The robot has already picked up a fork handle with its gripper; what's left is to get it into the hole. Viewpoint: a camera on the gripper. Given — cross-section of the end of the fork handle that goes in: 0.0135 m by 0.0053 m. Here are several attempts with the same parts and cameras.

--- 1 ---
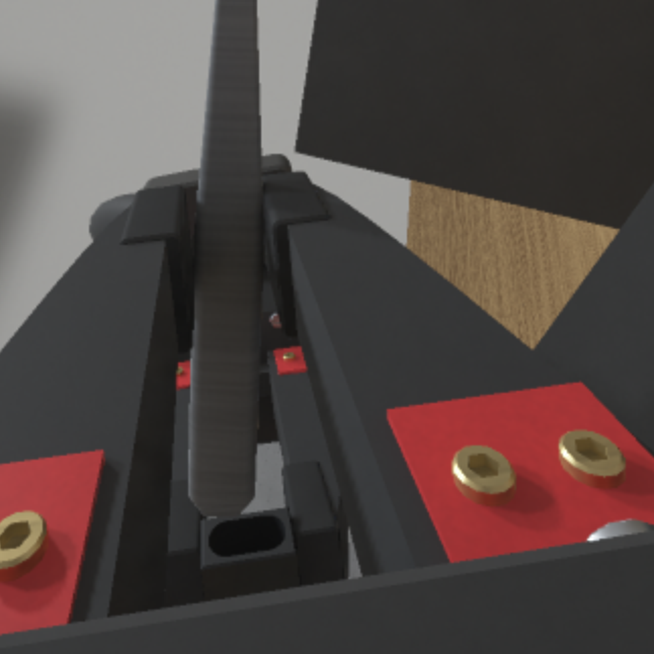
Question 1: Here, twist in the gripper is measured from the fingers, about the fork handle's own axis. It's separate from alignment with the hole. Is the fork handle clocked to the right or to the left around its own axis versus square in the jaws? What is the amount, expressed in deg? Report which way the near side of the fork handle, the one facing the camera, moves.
4.2° left
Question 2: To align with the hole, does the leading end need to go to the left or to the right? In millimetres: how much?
4.7 mm right
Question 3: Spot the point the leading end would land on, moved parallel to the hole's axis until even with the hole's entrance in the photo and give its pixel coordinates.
(225, 549)

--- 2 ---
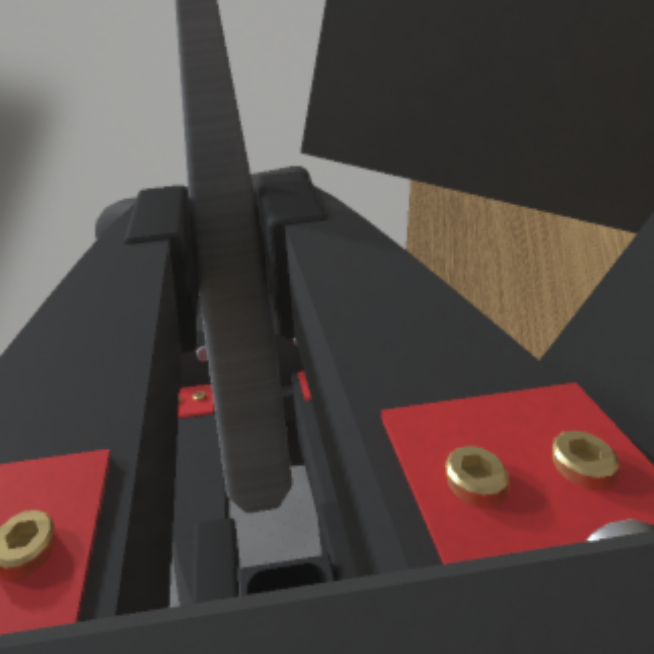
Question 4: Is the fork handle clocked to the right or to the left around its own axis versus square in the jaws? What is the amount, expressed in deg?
0.0°
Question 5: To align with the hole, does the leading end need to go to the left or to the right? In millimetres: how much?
3.5 mm right
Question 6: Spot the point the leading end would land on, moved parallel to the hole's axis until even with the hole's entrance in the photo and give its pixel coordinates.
(267, 562)

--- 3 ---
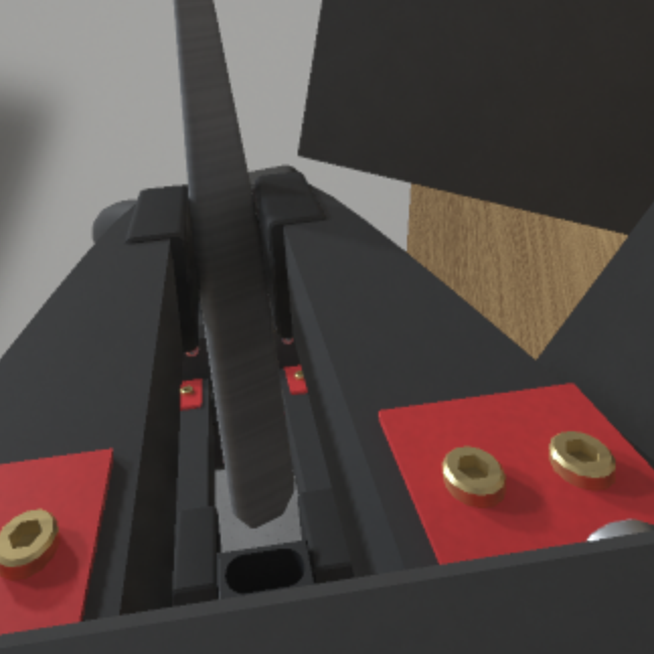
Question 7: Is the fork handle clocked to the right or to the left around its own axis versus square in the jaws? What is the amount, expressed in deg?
19.7° right
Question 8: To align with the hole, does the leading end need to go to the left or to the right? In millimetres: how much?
1.3 mm left
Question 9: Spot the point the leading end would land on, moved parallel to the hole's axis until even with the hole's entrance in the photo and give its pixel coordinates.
(272, 573)

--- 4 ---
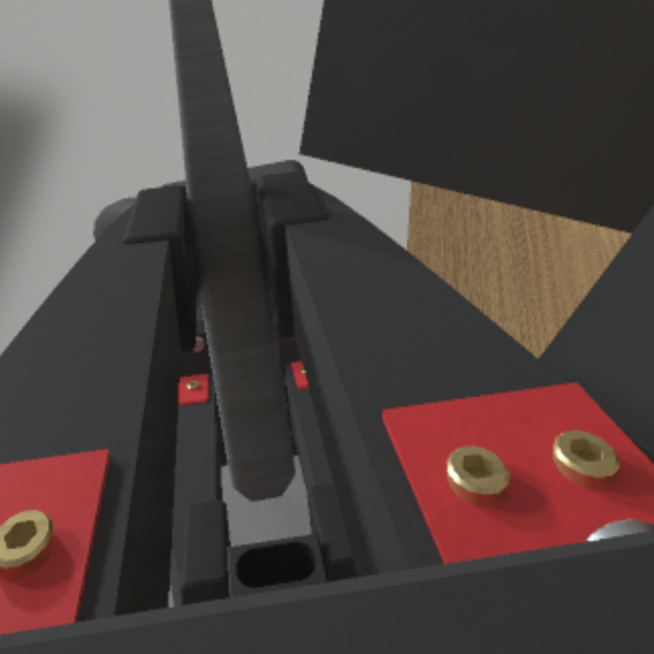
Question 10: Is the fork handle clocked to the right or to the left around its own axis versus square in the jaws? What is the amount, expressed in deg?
0.1° right
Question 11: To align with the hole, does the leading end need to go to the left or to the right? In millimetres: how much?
0.6 mm right
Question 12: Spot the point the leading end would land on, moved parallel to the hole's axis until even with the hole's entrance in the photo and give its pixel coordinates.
(270, 536)

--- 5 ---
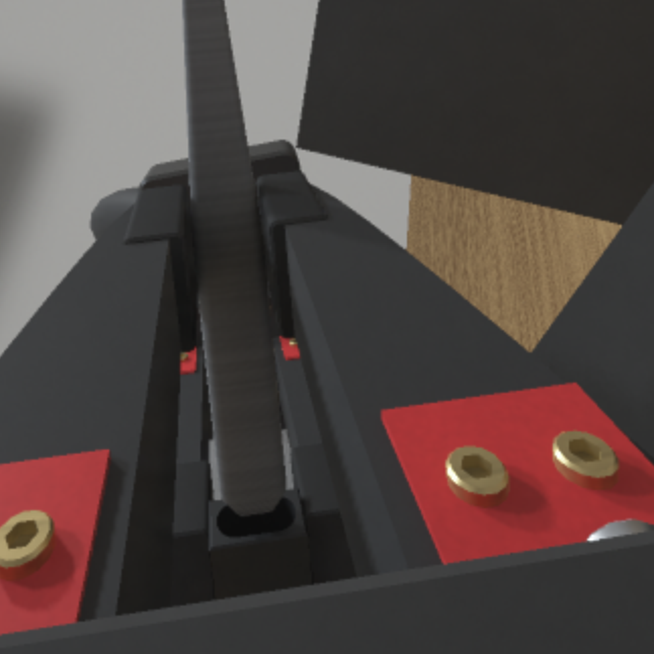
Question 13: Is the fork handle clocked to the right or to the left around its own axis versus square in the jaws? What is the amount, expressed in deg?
0.0°
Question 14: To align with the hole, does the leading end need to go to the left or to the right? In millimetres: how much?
0.0 mm
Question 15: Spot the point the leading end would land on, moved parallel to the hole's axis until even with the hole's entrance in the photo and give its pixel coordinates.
(256, 516)

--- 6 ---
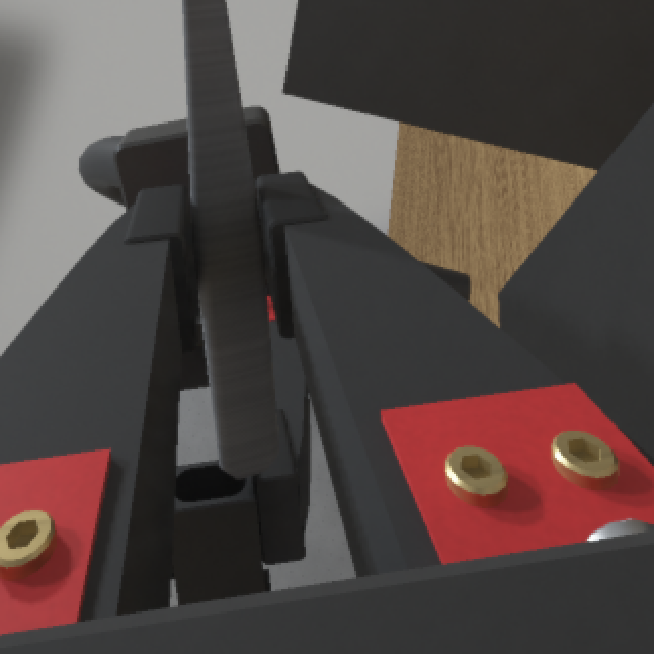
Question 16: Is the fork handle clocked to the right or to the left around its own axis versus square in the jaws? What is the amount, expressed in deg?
8.9° right
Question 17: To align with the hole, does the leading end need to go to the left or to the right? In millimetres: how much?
9.1 mm left
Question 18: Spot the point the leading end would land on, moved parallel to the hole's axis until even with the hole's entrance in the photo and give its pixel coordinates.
(251, 476)

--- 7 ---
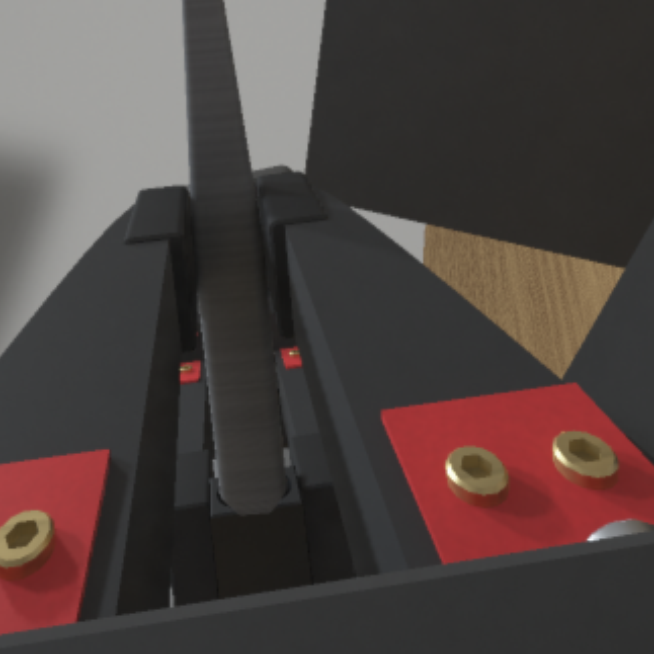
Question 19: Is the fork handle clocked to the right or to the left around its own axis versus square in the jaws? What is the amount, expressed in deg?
4.4° left
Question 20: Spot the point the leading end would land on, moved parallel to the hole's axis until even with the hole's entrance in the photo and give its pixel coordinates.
(256, 515)
